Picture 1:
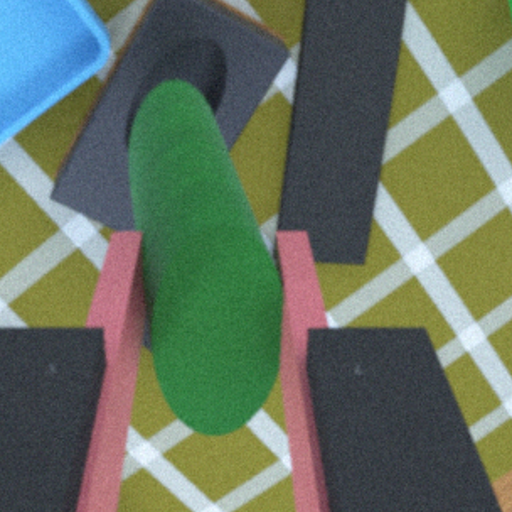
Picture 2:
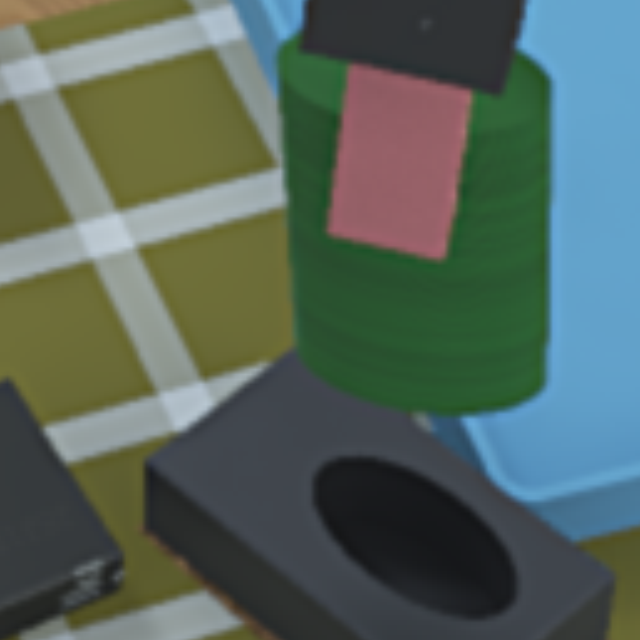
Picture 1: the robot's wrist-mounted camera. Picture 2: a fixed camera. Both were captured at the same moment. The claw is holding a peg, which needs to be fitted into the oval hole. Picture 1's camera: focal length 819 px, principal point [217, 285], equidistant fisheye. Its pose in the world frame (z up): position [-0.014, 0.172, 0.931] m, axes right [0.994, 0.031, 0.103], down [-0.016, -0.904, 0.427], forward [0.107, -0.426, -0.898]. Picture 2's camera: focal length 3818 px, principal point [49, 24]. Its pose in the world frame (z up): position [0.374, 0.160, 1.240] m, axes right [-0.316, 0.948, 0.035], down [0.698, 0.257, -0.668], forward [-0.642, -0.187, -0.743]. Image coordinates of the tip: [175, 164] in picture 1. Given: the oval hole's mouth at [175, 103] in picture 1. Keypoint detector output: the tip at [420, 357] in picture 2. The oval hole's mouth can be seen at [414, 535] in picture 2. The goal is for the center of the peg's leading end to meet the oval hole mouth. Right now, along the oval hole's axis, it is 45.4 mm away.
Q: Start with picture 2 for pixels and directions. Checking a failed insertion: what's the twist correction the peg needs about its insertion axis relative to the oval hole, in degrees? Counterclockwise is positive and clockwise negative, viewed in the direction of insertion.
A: -30°
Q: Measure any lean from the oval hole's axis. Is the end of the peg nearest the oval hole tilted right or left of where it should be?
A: right
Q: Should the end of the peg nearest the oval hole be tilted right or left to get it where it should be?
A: left
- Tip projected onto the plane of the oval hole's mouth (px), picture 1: [172, 108]
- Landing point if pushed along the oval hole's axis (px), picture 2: [406, 529]
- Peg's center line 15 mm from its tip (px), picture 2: [419, 301]
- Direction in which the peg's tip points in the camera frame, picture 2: [0.09, 0.66, 0.75]
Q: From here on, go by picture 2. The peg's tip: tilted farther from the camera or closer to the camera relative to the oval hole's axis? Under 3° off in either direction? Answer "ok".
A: Farther
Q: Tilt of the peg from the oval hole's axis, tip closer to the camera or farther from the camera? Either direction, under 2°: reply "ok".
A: Farther
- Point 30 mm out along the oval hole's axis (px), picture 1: [177, 137]
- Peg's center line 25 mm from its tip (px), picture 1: [187, 212]
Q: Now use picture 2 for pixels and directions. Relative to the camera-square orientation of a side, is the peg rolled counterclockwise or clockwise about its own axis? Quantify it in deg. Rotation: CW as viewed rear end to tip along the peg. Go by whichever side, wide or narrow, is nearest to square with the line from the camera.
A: 14° clockwise
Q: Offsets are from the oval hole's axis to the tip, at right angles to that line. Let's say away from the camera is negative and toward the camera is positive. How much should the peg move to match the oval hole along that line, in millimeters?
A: +1 mm
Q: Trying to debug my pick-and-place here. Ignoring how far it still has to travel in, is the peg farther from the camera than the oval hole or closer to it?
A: Farther
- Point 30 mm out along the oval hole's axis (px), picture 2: [423, 423]
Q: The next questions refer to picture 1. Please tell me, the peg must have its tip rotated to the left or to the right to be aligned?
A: To the right.
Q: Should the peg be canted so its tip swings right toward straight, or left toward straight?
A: Right
